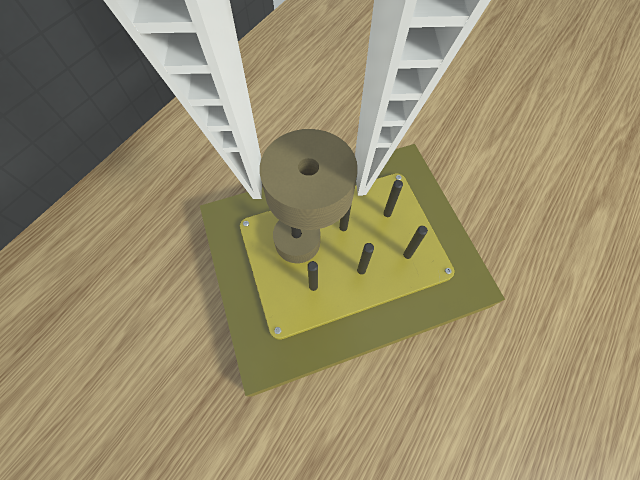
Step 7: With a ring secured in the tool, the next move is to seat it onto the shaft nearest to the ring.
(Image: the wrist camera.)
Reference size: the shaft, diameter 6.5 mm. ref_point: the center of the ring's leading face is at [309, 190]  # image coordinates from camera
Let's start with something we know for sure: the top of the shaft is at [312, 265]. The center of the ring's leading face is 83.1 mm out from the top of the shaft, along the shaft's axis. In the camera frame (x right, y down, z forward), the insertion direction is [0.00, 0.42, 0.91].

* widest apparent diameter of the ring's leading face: 88 px
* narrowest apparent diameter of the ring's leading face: 74 px
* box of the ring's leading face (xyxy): [265, 155, 353, 230]
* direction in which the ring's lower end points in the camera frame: [-0.01, 0.42, 0.91]
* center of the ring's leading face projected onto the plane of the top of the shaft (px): [312, 266]

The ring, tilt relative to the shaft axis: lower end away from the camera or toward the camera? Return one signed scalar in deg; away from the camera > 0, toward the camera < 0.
0

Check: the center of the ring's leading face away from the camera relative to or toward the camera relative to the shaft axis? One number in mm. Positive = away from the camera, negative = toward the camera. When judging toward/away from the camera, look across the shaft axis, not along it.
-0.4

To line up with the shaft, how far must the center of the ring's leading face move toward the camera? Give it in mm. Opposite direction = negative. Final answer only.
-0.4
